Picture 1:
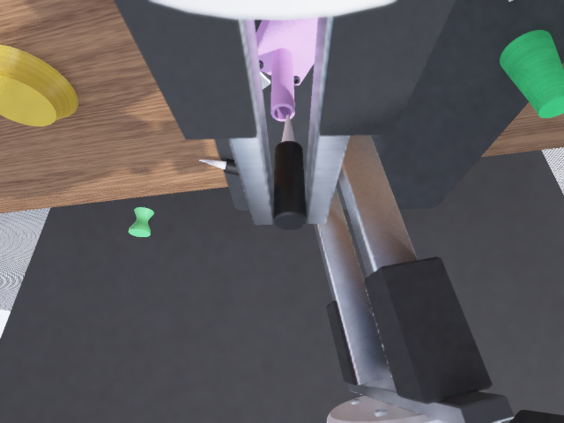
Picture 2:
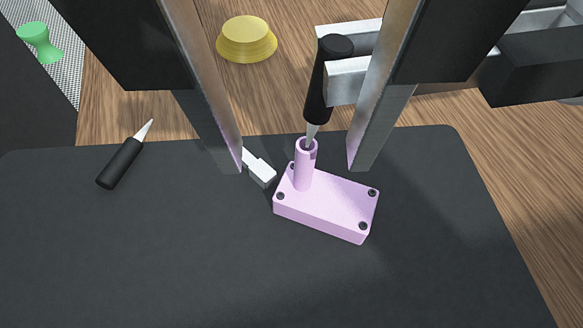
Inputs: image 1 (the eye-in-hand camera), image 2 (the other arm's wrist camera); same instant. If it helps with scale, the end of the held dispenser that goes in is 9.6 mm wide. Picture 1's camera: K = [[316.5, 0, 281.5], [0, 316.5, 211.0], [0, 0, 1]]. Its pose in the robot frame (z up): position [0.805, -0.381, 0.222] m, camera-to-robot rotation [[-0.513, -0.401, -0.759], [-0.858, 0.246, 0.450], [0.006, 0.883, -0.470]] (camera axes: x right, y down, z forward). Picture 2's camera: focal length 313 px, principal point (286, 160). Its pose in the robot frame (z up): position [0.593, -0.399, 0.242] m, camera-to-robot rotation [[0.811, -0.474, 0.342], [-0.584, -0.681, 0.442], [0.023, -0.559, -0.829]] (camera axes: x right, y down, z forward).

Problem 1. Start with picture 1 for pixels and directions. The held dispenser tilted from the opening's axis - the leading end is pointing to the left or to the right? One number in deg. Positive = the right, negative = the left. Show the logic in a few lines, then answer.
Leading end at (287, 115)
50 mm back along its center line: (289, 178)
If it were straight, that would be at (289, 184)
The difference has a component of 0.1 px to the left
At about 1.86 px/mm, that's 0.1 / 1.86 = 0.1 mm
Its tail end leans asin(0.1 / 50) = 0° that way
So: 0

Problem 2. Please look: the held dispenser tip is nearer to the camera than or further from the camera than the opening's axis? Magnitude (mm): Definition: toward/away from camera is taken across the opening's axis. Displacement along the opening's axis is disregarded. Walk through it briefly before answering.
Picture 1: leading end at (287, 115), opening at (282, 113)
Picture 2: leading end at (307, 146), opening at (306, 144)
Let g be the gap along the axis, d the offset away from picture 1's camera, and s the offset to the right in picture 1
s ≈ 3.1 mm
In picture 1 it looks 1.6 mm out along the axis: 0.7 g + 0.71 d - 0.01 s = 1.6
In picture 2 it looks 0.3 mm across the axis (right is positive): -0.97 d + 0.24 s = 0.3
Solving: g = 1.9 mm, d = 0.5 mm
So: 0.5 mm further

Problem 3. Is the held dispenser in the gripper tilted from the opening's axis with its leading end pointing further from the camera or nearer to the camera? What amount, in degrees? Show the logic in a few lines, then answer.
Leading end at (287, 115)
50 mm back along its center line: (289, 178)
If it were straight, that would be at (289, 184)
The difference has a component of 5.3 px nearer to the camera
At about 1.03 px/mm, that's 5.3 / 1.03 = 5.1 mm
Its tail end leans asin(5.1 / 50) = 6° that way, so its leading end points further from the camera
So: 6° further
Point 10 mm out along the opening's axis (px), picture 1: (283, 125)
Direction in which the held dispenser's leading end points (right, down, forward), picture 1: [0.00, -0.83, 0.56]
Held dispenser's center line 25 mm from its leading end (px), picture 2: (314, 120)
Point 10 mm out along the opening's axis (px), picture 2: (308, 135)
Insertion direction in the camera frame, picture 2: [-0.02, 0.56, 0.83]
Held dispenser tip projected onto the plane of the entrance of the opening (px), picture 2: (306, 148)
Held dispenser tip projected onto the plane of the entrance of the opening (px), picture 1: (287, 113)

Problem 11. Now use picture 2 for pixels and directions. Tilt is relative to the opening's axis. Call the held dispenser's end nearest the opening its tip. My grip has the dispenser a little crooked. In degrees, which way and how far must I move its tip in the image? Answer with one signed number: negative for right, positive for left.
-6°

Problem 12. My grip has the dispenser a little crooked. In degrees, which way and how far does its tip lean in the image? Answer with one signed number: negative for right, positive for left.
6°
